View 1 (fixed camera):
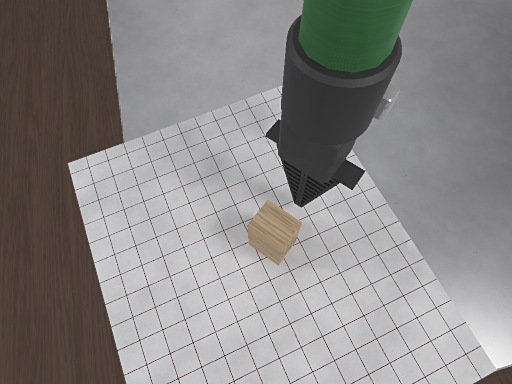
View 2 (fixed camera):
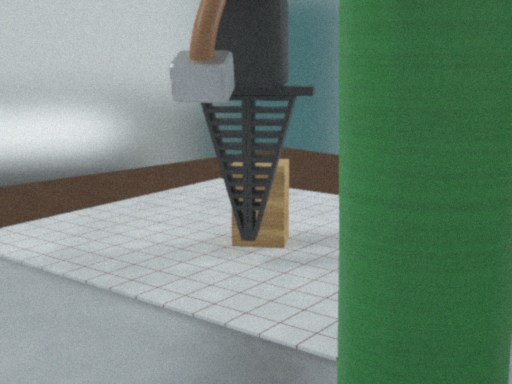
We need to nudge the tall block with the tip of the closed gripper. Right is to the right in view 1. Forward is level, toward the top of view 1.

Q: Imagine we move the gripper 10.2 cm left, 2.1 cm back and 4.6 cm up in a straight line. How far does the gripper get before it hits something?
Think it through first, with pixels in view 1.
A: Path of the gripper's tip: (301, 201) to (204, 201)
Height above the table: 1.8 cm to 6.4 cm
After 4.5 cm, a finger hits the tall block at (267, 199).
Answer: About 4.5 cm
